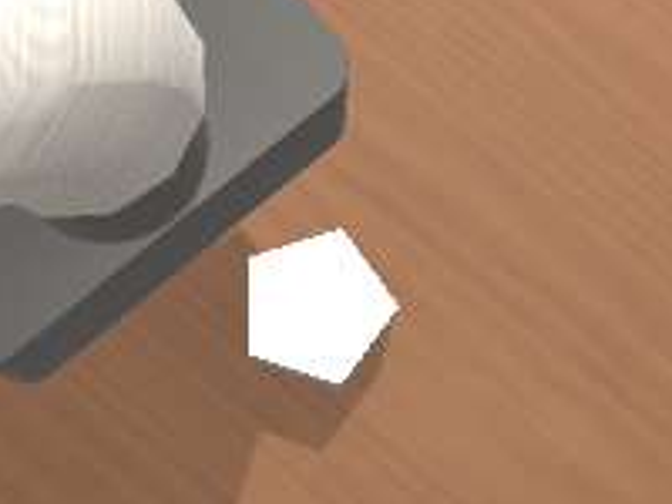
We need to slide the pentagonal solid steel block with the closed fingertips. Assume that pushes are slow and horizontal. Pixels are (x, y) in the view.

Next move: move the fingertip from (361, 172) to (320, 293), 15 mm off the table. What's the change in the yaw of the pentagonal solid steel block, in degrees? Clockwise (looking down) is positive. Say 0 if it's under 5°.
0
